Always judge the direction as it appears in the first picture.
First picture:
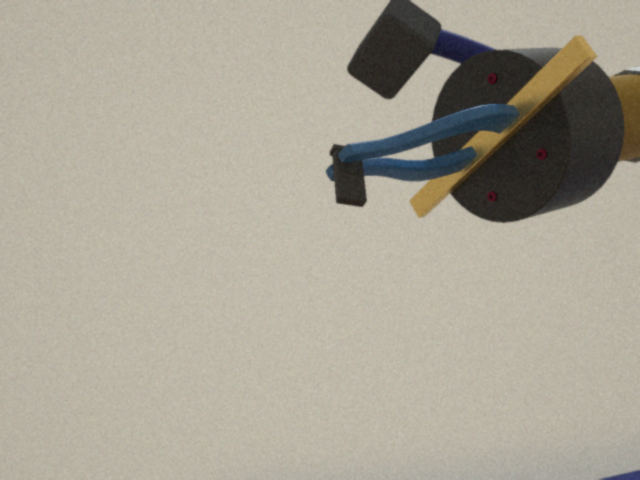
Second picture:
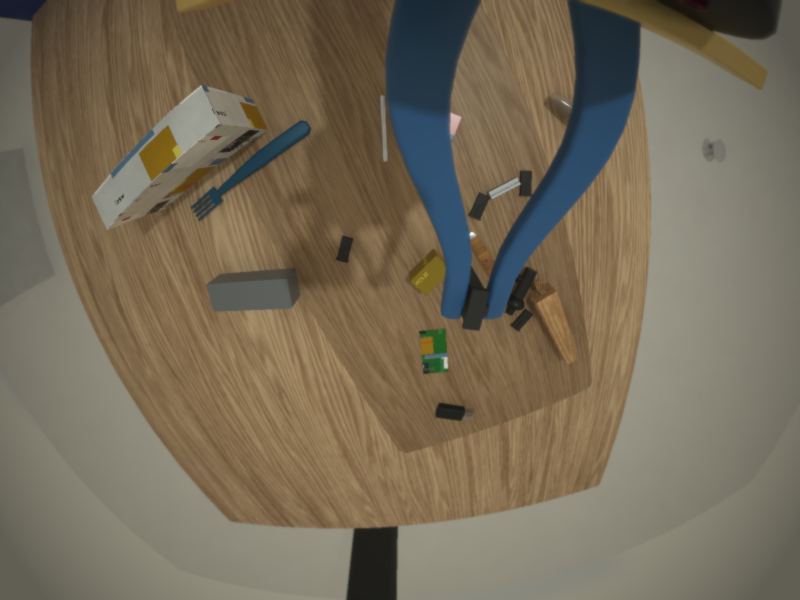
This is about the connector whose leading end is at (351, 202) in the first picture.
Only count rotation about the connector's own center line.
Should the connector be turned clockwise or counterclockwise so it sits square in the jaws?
clockwise
